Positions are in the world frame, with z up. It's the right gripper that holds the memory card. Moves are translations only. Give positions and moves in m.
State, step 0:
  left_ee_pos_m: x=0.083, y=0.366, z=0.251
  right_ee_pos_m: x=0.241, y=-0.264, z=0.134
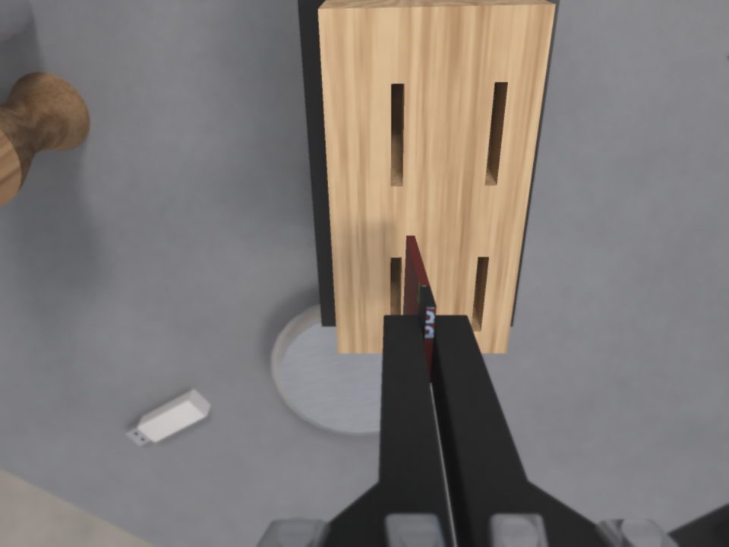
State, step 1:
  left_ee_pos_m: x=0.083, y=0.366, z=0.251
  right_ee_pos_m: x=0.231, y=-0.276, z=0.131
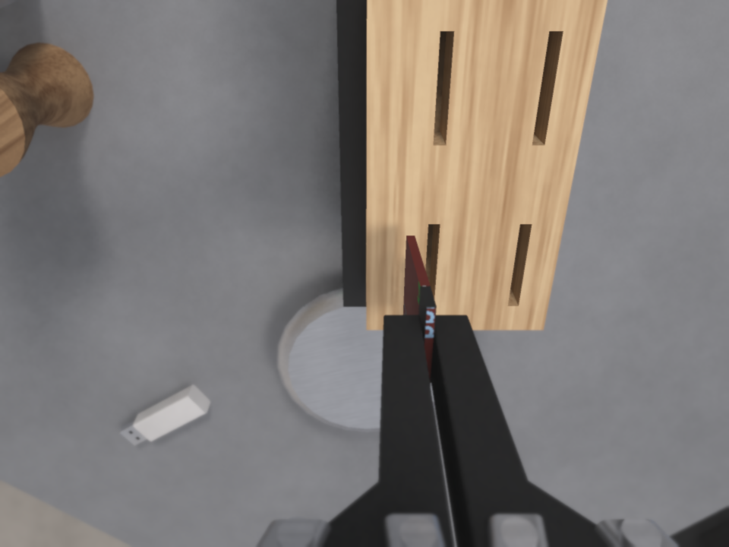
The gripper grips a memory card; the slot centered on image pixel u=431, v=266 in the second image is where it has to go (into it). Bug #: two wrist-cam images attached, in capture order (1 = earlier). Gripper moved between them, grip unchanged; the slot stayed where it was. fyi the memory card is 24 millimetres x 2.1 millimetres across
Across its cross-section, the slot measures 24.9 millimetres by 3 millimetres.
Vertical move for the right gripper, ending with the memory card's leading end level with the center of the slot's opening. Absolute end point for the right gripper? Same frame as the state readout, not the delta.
x=0.231, y=-0.276, z=0.124
